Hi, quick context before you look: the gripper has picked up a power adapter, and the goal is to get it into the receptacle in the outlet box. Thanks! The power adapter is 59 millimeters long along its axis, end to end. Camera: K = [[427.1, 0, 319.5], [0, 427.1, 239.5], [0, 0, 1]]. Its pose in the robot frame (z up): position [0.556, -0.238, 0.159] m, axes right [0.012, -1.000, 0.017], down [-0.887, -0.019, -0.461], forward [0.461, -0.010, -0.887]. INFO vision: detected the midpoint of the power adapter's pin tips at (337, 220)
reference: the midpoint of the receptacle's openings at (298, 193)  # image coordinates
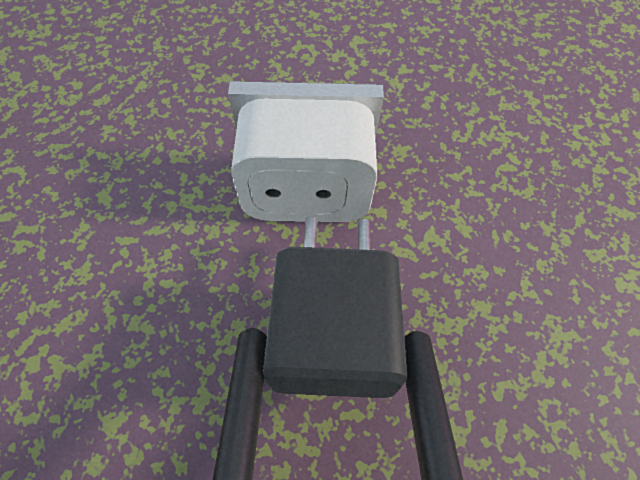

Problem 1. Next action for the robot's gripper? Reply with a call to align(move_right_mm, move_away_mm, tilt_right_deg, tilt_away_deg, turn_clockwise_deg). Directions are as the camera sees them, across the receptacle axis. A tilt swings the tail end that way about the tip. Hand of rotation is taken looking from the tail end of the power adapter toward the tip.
align(-14.7, 1.2, 2, 6, 0)

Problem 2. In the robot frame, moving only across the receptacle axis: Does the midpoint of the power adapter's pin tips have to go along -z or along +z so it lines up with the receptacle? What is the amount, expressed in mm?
1.3 mm -z

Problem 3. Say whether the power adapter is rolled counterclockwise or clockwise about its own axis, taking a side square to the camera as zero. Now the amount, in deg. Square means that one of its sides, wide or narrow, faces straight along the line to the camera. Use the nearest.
2.4 degrees clockwise

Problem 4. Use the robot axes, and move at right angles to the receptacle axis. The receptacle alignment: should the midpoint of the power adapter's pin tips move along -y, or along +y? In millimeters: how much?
14.7 mm +y

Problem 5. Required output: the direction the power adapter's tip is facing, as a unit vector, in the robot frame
[0.99, -0.03, -0.10]
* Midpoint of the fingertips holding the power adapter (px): (334, 337)
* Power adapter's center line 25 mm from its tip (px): (336, 281)
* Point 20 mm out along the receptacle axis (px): (296, 240)
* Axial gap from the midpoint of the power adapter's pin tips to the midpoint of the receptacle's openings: 12.0 mm
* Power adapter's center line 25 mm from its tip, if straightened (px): (338, 284)
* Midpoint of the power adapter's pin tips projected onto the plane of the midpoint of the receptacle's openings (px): (337, 192)
